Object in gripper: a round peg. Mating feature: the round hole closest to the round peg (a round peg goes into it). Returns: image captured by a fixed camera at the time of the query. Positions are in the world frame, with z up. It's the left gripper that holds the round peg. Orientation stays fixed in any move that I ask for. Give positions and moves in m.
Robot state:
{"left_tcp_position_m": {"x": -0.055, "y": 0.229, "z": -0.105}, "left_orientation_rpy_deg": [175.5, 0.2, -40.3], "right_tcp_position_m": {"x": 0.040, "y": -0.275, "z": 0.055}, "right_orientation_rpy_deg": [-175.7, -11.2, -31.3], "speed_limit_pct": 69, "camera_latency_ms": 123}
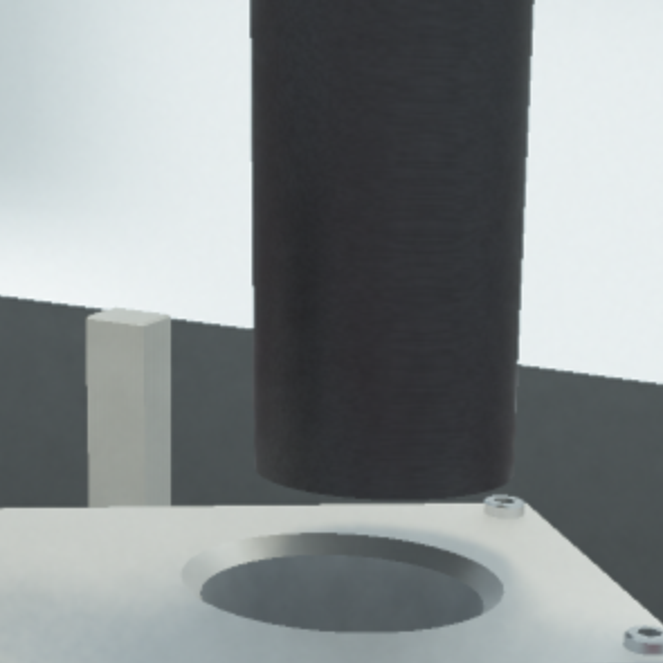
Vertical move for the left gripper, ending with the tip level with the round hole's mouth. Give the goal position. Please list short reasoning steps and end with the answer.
Now at {"x": -0.055, "y": 0.229, "z": -0.105}
Move by {"x": 0.000, "y": 0.000, "z": -0.009}
x: -0.055 + 0.000 = -0.055
y: 0.229 + 0.000 = 0.229
z: -0.105 - 0.009 = -0.114
Final answer: {"x": -0.055, "y": 0.229, "z": -0.114}

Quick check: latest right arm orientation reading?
[-175.7, -11.2, -31.3]
